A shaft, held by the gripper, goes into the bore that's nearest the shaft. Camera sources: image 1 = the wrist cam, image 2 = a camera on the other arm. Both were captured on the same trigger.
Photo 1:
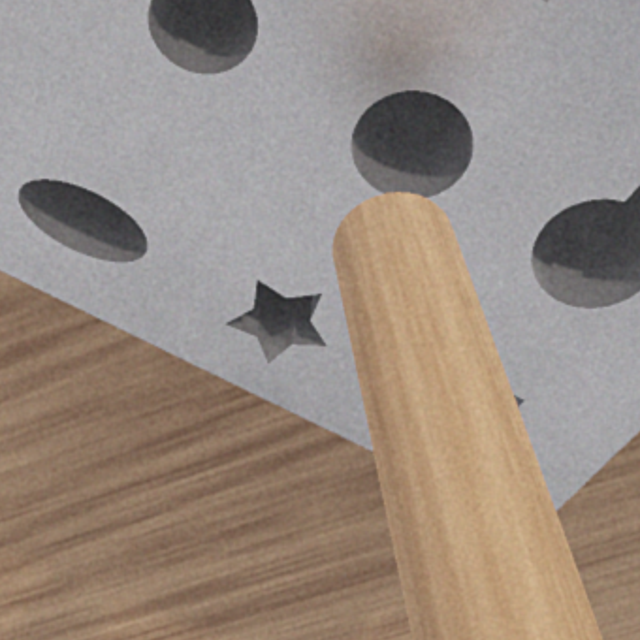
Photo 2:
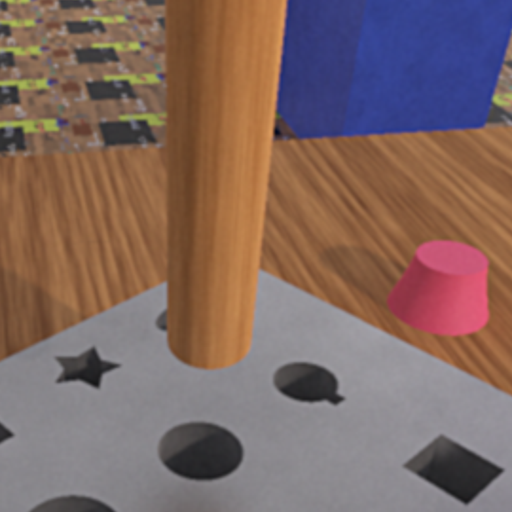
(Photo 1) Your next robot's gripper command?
Tilt the shaft's rear end 8° to the left, pivoting on its tip. Shift the shaft 3.9 mm to the right. Then push it straight in.
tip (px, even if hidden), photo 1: (391, 239)
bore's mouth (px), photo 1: (412, 146)
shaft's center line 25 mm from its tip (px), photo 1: (418, 333)
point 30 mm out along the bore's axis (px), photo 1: (416, 238)
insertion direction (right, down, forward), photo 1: [0.00, -0.59, 0.81]
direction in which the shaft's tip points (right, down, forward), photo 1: [-0.15, -0.59, 0.80]
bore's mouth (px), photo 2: (200, 450)
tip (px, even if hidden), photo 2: (208, 346)
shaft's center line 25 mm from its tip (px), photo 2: (213, 258)
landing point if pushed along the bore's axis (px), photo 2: (201, 439)
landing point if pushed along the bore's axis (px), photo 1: (390, 149)
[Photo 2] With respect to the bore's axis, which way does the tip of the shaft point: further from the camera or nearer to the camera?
further
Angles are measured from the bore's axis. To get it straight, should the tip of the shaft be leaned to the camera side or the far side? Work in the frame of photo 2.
Lean it 8° to the camera side.
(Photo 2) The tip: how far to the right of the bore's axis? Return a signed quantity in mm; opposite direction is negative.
0.0
